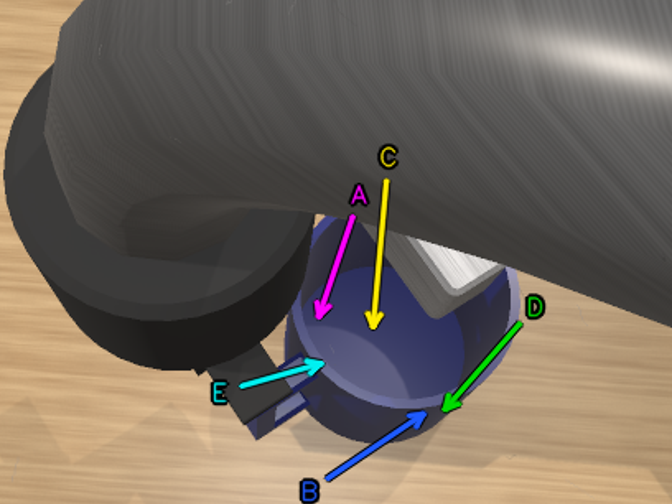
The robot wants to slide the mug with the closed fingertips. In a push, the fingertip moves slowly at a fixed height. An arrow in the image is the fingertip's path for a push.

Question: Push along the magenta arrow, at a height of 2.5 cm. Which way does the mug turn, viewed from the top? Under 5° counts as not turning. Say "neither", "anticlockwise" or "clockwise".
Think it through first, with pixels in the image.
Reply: The push goes from (352, 216) to (318, 316).
In the image, it goes mostly down.
The center of mass is at (375, 337). Projected to the push's height, it's at (371, 347).
The push's line passes left of the center of mass.
Pushing down, left of the center of mass, turns it counterclockwise.
Answer: anticlockwise
